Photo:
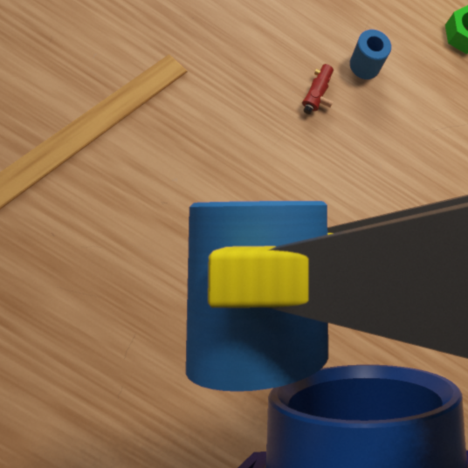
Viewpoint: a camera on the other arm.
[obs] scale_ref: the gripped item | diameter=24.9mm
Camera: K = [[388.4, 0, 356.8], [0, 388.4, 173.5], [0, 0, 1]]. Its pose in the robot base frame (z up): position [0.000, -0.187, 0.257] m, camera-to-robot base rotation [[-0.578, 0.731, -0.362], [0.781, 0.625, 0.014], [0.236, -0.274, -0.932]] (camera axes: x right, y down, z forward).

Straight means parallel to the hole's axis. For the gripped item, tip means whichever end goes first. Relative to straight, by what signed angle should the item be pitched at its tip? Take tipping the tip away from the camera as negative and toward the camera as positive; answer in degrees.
+8°
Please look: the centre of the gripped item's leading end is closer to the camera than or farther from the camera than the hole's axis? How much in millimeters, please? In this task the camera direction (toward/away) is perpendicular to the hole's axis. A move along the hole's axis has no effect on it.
1 mm closer
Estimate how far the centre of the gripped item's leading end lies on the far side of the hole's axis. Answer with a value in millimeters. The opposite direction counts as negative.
-1
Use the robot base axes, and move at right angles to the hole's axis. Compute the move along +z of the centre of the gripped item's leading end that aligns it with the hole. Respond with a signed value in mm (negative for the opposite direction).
+1
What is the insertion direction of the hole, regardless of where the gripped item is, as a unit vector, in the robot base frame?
[0.79, 0.61, -0.05]
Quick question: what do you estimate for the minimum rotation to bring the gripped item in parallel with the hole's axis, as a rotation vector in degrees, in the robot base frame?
[5, -7, -2]
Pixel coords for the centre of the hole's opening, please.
(364, 387)
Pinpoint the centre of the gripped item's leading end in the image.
(260, 359)
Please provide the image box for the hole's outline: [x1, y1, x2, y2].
[288, 368, 441, 415]
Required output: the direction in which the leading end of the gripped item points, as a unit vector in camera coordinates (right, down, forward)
[0.01, 1.00, -0.08]
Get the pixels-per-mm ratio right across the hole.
5.3
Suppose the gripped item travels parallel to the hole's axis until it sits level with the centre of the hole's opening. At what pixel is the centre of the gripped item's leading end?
(258, 394)
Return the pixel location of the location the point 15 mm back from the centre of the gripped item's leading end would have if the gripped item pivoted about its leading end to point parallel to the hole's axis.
(263, 273)
